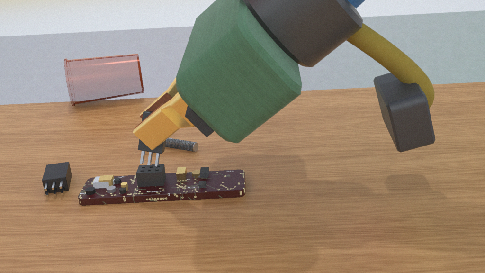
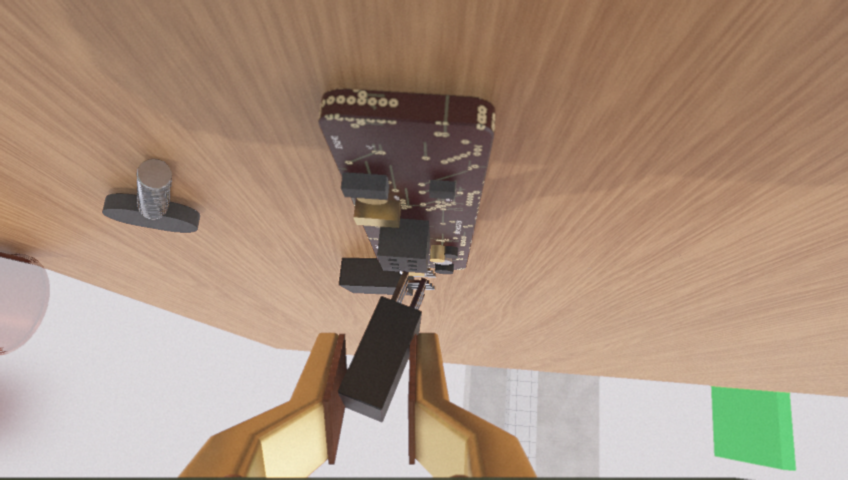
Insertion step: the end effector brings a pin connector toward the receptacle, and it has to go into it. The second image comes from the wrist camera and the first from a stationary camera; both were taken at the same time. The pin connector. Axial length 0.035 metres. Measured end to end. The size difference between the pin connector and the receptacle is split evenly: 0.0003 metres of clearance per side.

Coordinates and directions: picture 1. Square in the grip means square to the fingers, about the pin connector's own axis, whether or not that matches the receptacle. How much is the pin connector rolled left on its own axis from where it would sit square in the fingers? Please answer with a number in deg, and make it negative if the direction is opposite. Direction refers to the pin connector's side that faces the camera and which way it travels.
3
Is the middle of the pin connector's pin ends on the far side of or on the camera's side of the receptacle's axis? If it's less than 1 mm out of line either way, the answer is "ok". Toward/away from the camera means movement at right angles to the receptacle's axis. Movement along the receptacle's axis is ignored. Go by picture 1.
Camera's side
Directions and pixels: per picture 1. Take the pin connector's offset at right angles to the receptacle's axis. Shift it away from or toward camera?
Away
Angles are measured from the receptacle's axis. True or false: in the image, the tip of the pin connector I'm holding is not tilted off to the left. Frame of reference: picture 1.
False
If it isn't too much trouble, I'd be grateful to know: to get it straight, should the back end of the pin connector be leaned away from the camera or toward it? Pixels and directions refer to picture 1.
Toward
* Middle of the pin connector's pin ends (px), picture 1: (149, 164)
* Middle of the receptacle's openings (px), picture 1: (150, 168)
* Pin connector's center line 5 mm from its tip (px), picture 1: (150, 157)
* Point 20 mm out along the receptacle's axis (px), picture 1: (146, 141)
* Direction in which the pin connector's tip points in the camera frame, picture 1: [-0.16, 0.98, 0.12]
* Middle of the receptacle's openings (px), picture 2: (403, 265)
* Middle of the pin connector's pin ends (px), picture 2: (414, 283)
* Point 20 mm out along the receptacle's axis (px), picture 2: (396, 339)
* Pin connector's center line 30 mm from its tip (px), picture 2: (369, 387)
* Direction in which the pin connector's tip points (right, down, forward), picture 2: [0.36, -0.82, 0.44]
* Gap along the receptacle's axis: 5 mm
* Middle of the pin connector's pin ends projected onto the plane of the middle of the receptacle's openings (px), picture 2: (416, 265)
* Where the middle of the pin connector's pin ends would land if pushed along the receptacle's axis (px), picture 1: (150, 170)
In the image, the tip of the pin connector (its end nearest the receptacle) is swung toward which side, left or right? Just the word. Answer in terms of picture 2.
right
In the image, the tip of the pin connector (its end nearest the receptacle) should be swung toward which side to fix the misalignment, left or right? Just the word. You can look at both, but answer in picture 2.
left
